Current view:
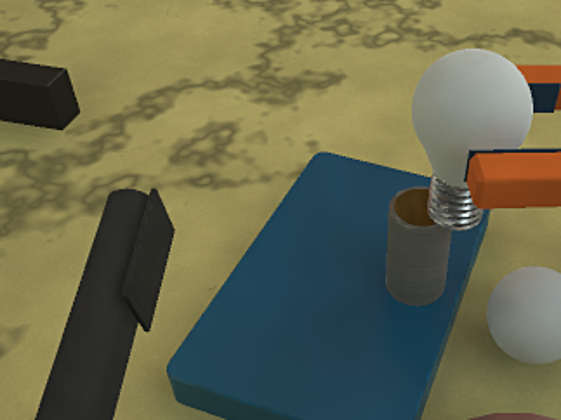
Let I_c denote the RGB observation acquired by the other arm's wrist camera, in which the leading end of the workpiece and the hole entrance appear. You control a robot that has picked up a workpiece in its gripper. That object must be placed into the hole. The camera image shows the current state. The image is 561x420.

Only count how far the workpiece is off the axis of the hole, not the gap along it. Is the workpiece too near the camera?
Yes

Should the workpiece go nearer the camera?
No

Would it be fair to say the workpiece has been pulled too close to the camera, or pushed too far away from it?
pulled

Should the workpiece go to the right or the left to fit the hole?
It should go to the left.

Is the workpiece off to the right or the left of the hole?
It's off to the right.

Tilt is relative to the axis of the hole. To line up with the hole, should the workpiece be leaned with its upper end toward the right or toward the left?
Its upper end should be leaned toward the left.

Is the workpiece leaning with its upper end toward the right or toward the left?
Its upper end is leaning toward the right.

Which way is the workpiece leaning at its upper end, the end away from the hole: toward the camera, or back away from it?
Back away from it
